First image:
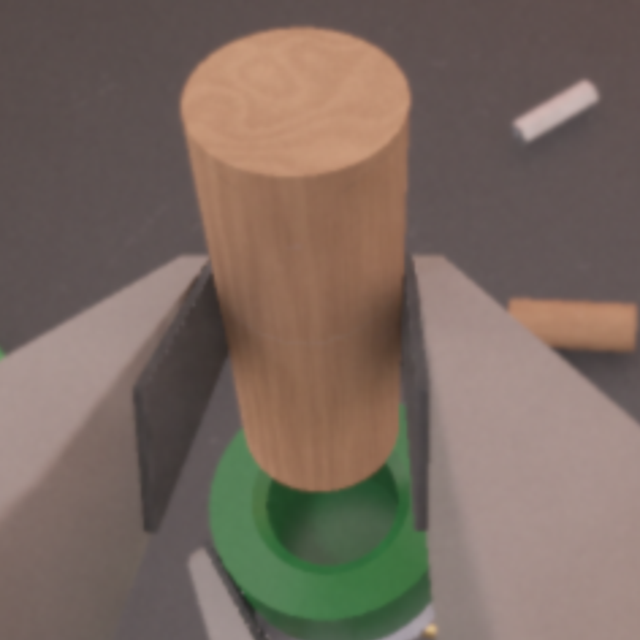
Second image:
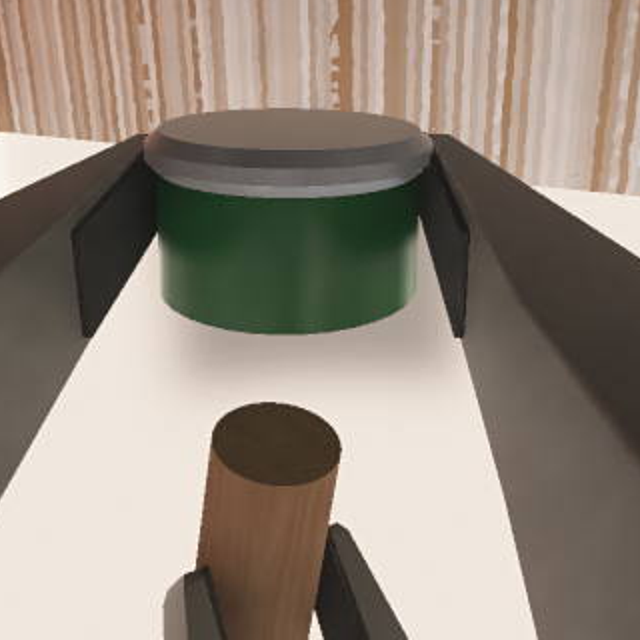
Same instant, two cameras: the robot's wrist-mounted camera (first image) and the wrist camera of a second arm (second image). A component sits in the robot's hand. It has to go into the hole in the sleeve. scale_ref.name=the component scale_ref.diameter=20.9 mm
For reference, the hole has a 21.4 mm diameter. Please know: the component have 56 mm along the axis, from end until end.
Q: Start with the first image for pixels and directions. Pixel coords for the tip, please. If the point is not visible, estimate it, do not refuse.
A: (322,422)
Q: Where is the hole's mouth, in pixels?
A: (330,495)
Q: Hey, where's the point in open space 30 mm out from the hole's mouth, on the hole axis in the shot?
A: (303,412)
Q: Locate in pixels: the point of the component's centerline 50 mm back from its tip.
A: (299,144)
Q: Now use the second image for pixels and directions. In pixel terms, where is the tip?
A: (277,440)
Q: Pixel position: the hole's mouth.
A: (289,280)
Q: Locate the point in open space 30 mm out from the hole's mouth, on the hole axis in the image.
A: (288,455)
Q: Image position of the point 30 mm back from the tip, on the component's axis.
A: (254,592)
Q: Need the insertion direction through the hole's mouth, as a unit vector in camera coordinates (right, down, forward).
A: [0.02, -0.98, -0.20]
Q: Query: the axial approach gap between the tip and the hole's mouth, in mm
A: 26.7 mm
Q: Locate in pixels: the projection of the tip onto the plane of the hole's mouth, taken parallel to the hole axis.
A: (277,282)
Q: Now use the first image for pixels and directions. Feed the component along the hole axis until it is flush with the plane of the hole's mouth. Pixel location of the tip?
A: (343,494)
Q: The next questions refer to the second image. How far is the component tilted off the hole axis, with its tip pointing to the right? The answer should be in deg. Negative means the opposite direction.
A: 7
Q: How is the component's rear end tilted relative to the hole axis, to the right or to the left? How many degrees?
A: left, 7 degrees
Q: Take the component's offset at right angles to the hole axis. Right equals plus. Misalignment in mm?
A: -1.9 mm
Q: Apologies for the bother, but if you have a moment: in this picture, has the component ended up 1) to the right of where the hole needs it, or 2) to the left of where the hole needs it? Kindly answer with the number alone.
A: 2
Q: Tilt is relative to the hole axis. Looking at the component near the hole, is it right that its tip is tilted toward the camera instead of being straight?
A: Yes
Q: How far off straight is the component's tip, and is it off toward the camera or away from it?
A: 4°, toward the camera
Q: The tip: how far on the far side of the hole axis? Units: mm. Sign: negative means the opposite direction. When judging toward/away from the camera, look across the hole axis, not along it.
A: -0.9
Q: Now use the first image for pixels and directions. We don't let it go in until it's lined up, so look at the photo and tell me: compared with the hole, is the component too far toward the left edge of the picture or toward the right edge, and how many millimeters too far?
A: Toward the right edge, 2.0 mm
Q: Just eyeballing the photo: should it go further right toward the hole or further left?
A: It should go further left.
